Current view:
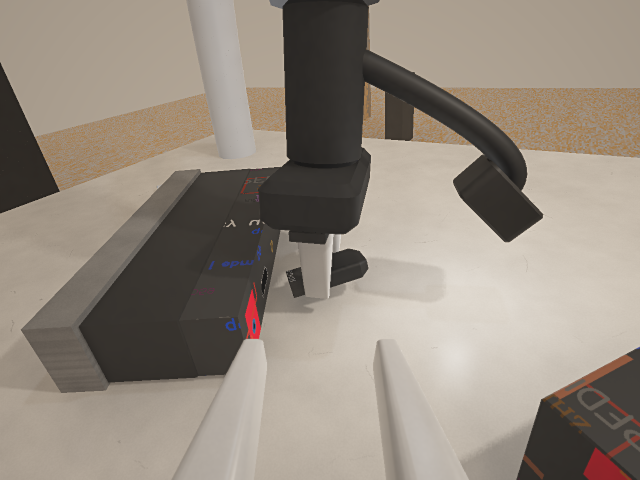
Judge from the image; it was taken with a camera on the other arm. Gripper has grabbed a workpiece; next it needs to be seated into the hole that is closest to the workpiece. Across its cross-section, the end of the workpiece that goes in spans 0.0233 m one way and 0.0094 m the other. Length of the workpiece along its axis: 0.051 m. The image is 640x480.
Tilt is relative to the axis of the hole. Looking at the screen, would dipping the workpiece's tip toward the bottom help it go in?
No

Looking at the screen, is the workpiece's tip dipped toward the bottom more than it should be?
Yes

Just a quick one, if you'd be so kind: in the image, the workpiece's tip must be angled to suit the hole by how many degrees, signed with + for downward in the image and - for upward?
-14°

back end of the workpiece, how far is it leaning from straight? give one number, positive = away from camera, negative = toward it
+8°

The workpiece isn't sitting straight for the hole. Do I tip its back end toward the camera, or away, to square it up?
Toward

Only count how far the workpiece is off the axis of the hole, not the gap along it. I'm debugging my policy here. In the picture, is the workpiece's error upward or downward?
Downward
